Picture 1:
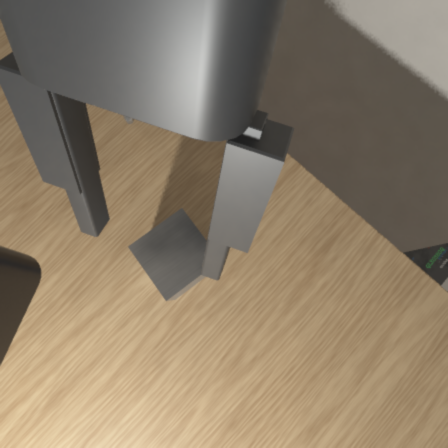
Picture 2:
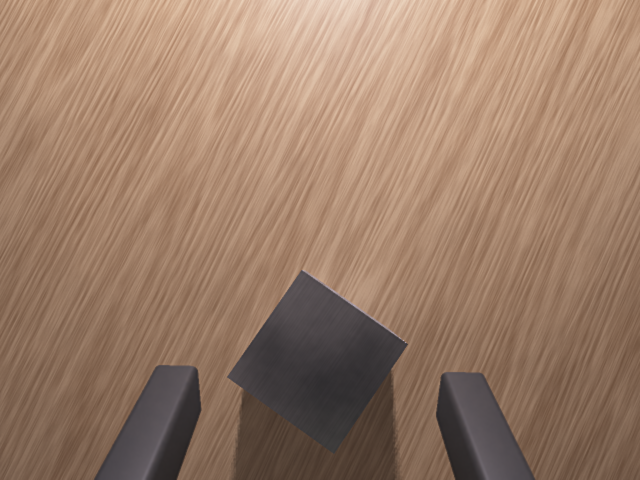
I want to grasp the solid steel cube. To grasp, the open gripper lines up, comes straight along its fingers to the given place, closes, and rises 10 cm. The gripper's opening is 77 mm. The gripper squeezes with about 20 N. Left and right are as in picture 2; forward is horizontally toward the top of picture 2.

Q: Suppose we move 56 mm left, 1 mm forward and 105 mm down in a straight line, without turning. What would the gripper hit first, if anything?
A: The solid steel cube
